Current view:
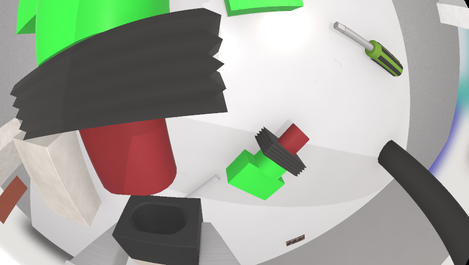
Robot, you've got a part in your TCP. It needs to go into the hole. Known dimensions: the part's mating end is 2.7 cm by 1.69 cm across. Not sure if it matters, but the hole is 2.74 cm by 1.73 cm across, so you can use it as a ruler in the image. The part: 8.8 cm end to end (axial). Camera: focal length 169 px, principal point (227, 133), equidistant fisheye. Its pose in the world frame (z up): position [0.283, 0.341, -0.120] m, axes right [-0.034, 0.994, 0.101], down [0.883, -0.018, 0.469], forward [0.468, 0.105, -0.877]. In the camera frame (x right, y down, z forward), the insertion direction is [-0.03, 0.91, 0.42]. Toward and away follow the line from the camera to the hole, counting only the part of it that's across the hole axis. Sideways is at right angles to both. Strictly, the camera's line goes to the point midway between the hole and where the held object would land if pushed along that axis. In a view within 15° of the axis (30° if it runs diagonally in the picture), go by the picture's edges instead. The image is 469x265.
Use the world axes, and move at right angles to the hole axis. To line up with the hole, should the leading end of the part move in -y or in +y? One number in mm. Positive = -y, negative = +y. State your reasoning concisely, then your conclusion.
Move right ≈ 1.6 mm, along [0.03, 0.87, -0.49]
Move away from the camera ≈ 7.2 mm, along [0.05, -0.49, -0.87]
y: 1.6 × 0.87 + 7.2 × -0.49 = -2.1 mm
Answer: 2.1
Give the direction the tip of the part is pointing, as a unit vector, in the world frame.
[0.99, 0.09, 0.06]
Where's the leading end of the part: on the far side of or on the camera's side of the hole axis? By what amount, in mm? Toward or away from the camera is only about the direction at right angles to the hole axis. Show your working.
Tip at (138, 178), hole at (157, 217)
Gap along the axis ≈ 29.5 mm
Pushed straight in, it lands at (158, 229)
Its miss has a component of 12.5 px towards the camera
Scale that way ≈ 1.74 px/mm
Offset = 12.5 / 1.74 = 7.2 mm
Answer: Camera's side, 7.2 mm
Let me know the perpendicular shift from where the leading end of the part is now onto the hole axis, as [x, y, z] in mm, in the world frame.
[0.4, -2.1, -7.1]
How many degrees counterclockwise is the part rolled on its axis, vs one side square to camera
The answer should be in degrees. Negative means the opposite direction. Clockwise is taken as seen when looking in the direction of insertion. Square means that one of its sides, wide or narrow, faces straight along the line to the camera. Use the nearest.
-35
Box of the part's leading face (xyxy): [106, 163, 175, 195]
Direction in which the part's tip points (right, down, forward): [0.06, 0.91, 0.42]
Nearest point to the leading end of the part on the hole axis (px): (139, 165)
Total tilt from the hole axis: 5°
